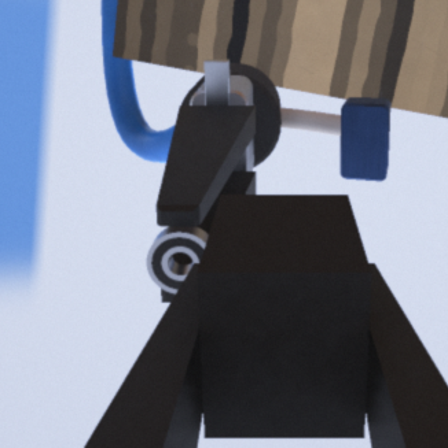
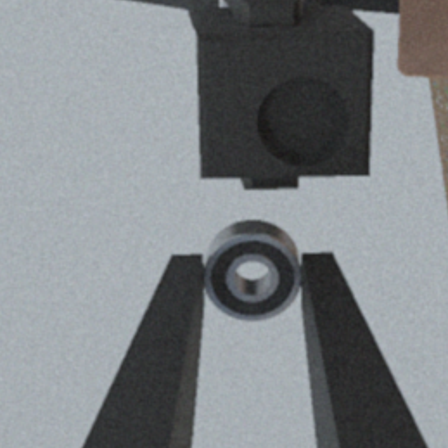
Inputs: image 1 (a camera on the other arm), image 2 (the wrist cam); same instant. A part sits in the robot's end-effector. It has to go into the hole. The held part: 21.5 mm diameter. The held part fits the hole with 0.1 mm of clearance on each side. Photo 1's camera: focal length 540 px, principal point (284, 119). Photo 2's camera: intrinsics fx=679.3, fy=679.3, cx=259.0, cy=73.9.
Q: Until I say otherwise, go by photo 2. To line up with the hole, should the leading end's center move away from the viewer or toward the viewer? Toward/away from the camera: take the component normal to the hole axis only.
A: Toward
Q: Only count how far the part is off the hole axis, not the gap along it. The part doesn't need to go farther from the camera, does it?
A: No, it doesn't.
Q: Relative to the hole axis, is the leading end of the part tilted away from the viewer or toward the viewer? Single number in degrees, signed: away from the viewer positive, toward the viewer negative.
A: 0
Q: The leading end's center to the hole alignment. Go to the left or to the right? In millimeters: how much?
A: Right, 16 mm
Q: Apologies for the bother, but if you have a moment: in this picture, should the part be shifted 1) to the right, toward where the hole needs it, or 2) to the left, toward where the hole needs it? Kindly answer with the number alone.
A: 1
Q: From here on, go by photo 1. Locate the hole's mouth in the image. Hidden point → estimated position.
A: (273, 244)
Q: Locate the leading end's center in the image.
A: (180, 263)
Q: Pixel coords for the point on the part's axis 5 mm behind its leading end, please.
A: (183, 256)
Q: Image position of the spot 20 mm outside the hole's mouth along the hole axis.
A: (274, 216)
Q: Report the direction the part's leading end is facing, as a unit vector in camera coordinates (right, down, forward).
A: [0.01, 0.23, -0.97]
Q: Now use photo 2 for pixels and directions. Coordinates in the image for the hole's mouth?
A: (303, 122)
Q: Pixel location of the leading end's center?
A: (252, 263)
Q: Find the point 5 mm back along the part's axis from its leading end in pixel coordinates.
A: (252, 274)
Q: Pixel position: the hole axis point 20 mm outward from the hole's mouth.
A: (312, 151)
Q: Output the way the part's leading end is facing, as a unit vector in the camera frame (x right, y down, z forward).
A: [-0.02, -0.24, 0.97]
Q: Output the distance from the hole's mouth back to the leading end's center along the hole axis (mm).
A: 11 mm
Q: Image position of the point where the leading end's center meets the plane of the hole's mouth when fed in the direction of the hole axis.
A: (251, 239)
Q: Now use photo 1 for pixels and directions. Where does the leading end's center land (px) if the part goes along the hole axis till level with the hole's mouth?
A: (173, 283)
